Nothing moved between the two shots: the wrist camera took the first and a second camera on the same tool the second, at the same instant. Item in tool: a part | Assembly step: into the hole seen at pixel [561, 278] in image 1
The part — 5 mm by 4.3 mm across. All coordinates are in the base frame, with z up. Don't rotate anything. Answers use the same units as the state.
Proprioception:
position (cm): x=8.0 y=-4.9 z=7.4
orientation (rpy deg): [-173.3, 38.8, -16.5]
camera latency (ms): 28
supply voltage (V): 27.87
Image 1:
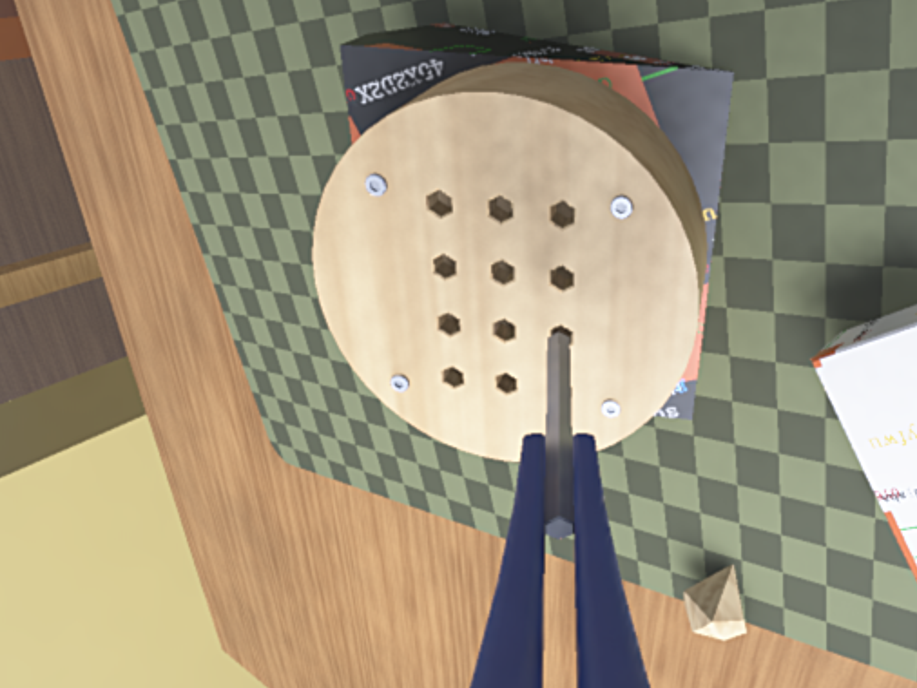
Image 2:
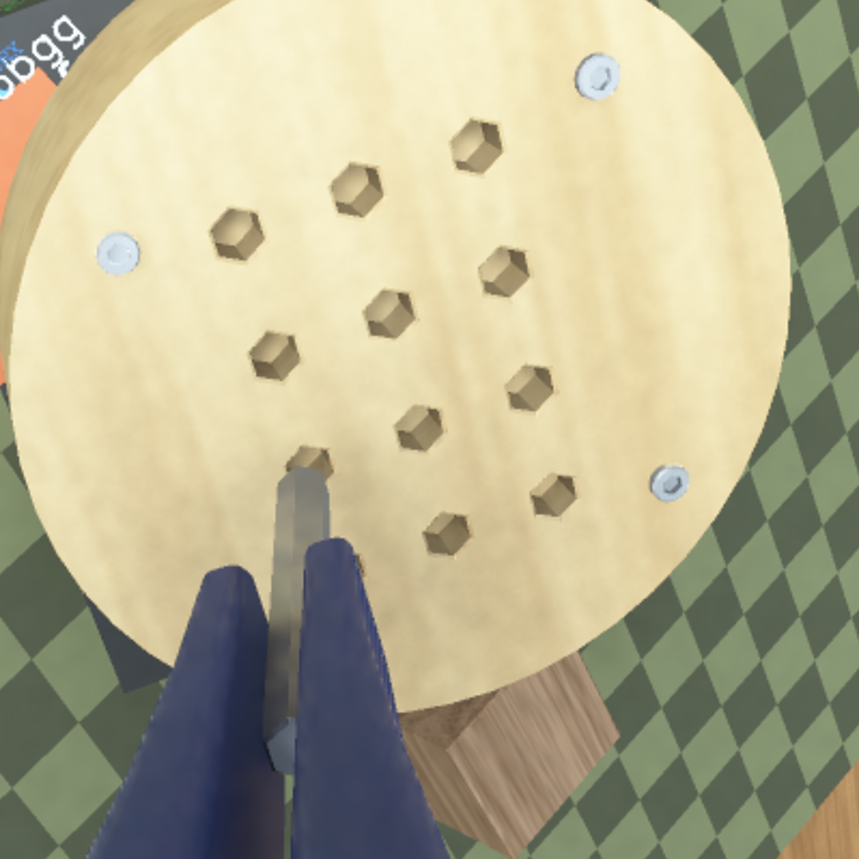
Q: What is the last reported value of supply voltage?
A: 27.87 V
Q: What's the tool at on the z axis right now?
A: 7.4
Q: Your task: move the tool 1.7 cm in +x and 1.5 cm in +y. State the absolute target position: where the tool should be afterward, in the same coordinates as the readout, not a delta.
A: x=9.7 y=-3.4 z=7.4
